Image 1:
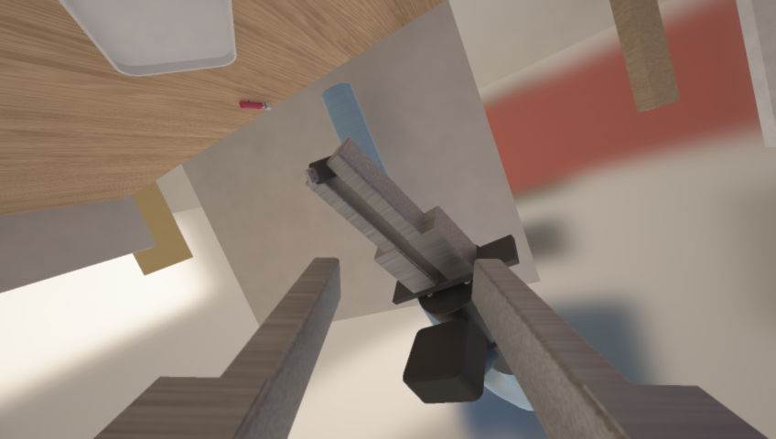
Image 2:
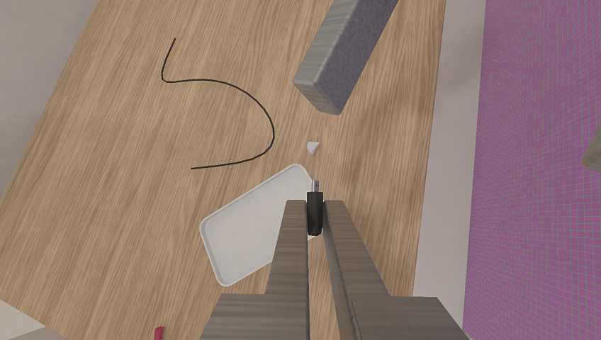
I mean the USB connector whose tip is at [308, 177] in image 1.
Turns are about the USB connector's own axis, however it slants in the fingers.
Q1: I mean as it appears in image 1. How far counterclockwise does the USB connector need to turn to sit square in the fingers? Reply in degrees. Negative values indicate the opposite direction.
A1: 21
